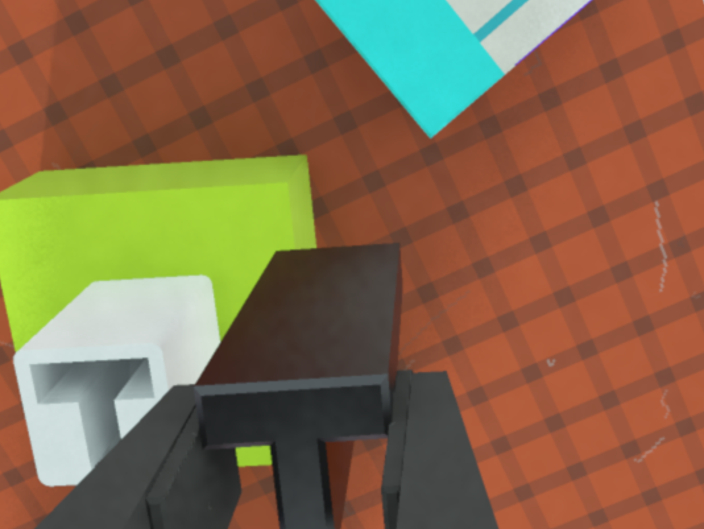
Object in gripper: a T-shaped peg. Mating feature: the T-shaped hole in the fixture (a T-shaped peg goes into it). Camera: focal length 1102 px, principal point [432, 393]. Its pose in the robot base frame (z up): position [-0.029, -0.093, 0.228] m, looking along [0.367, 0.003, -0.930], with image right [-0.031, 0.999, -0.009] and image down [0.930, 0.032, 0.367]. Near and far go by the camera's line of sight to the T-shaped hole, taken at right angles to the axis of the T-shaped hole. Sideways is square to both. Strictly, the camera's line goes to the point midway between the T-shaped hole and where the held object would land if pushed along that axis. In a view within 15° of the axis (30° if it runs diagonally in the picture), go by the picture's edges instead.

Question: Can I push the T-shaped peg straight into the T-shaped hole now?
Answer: Not yet. Tilt the T-shaped peg's back end 3 degrees farther from the camera, pivoting on its tip. Move the T-shaped peg 24.1 mm left and 35.9 mm farther from the camera. Then slide it straight in.

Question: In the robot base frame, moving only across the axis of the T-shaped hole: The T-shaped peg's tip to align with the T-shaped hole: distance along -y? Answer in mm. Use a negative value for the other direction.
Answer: +38.5

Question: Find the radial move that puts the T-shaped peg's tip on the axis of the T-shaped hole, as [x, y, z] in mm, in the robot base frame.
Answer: [19.7, -38.5, 0.0]

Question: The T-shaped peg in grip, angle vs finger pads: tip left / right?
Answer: left

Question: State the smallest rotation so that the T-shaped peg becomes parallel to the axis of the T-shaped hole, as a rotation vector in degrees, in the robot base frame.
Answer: [1, 3, 0]

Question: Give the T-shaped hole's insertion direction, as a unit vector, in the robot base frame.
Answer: [0.00, 0.00, -1.00]
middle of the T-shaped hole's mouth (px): [99, 416]
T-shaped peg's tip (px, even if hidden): [343, 305]
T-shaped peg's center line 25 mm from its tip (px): [330, 354]
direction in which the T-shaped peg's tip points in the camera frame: [-0.01, -0.33, 0.95]

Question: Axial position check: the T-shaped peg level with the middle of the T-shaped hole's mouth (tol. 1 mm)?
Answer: yes
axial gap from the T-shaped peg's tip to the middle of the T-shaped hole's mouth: 0.7 mm
